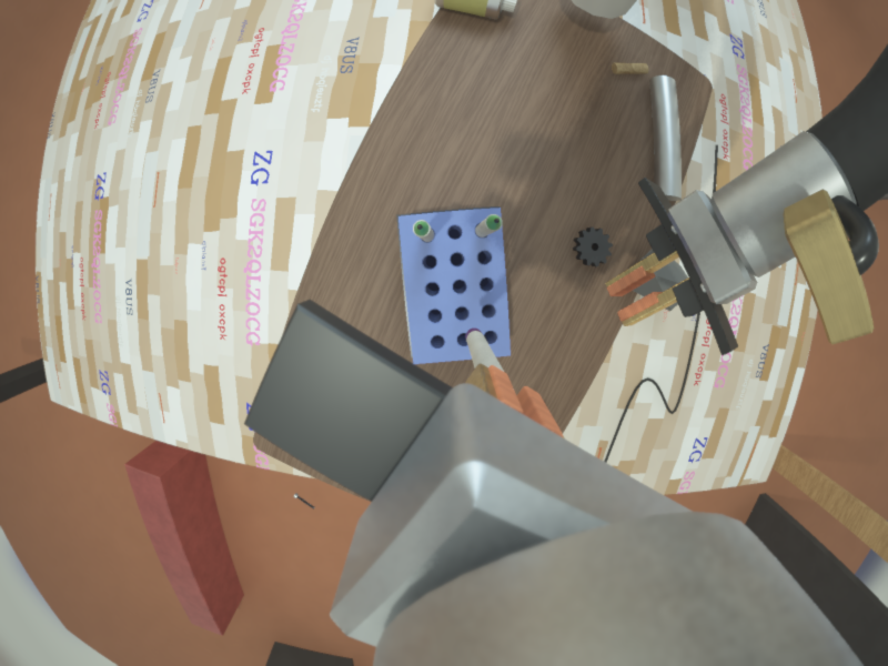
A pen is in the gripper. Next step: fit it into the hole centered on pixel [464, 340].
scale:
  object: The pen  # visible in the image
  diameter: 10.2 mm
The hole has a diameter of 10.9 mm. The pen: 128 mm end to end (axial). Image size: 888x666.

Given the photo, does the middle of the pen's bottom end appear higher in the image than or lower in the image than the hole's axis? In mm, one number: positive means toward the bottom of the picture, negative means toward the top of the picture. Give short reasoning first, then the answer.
Leading end at x=474, y=335, hole at x=464, y=340
Gap along the axis ≈ 66.0 mm
Pushed straight in, it lands at x=467, y=317
Its miss has a component of 22.2 px toward the top of the picture
Scale that way ≈ 1.25 px/mm
Offset = 22.2 / 1.25 = 17.8 mm
Final answer: -17.8
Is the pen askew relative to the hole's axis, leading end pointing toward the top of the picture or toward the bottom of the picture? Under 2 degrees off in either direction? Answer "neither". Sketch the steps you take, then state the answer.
Leading end at x=474, y=335
50 mm back along its center line: x=481, y=353
If it were straight, that would be at x=481, y=358
The difference has a component of 4.4 px toward the top of the picture
At about 2.02 px/mm, that's 4.4 / 2.02 = 2.2 mm
Its rear end leans asin(2.2 / 50) = 3° that way, so its leading end points toward the bottom of the picture
Final answer: down
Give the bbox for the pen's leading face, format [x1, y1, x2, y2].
[467, 329, 480, 342]
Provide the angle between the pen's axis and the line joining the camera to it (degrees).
11 degrees
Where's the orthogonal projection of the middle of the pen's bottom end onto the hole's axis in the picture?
x=469, y=363
